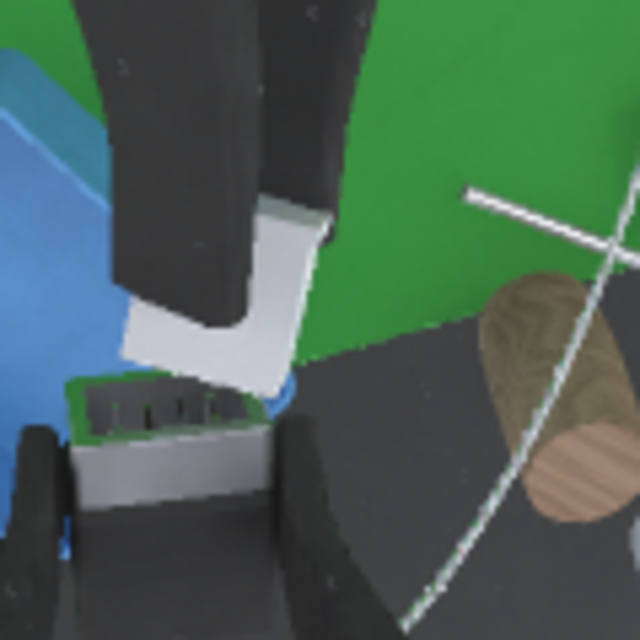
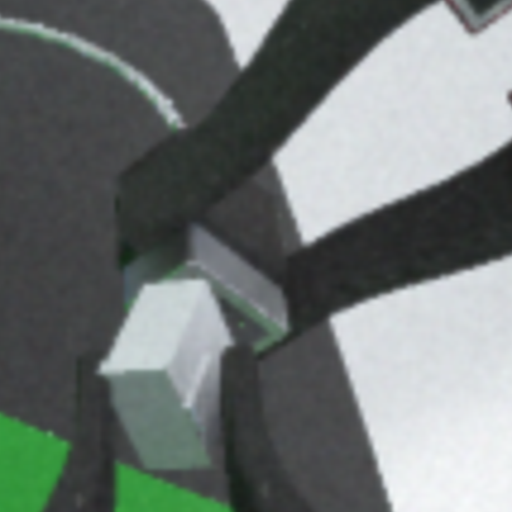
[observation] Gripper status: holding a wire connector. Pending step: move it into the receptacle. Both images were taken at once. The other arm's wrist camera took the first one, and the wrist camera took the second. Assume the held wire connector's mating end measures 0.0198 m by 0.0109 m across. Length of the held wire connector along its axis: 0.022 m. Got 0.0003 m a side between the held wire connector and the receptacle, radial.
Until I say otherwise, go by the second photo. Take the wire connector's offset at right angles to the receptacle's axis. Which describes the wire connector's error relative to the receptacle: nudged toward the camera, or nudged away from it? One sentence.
It's nudged toward the camera.

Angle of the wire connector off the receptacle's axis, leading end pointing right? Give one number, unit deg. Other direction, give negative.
18

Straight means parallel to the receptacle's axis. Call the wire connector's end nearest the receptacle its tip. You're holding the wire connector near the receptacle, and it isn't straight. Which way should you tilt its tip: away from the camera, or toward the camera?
toward

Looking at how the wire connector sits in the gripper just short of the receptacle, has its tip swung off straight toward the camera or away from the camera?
Its tip has swung 5° away from the camera.

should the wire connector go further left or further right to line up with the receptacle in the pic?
further right

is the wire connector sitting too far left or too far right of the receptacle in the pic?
too far left

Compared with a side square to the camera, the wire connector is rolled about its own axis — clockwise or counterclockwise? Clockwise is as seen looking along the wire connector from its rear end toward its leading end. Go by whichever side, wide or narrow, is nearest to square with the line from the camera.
Counterclockwise

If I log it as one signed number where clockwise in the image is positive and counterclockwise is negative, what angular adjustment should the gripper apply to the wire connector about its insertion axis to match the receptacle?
-23°

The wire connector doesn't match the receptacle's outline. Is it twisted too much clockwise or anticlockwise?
clockwise

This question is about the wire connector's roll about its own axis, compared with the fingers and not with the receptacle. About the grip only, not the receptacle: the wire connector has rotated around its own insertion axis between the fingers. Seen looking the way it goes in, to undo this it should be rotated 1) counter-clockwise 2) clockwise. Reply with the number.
2

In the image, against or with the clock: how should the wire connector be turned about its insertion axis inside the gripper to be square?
with the clock
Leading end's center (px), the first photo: [206, 366]
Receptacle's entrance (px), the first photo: [164, 401]
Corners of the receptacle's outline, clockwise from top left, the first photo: [83, 385], [234, 369], [250, 418], [89, 436]
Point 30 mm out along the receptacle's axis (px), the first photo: [154, 191]
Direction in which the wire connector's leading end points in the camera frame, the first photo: [-0.17, 0.96, 0.24]
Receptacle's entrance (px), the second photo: [208, 321]
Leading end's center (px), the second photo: [195, 326]
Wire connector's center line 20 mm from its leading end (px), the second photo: [159, 412]
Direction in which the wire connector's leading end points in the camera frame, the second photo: [0.34, -0.55, 0.76]
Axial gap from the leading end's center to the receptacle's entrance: 6 mm
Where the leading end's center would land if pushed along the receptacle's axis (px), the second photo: [193, 302]
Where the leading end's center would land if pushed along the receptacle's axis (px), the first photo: [207, 403]
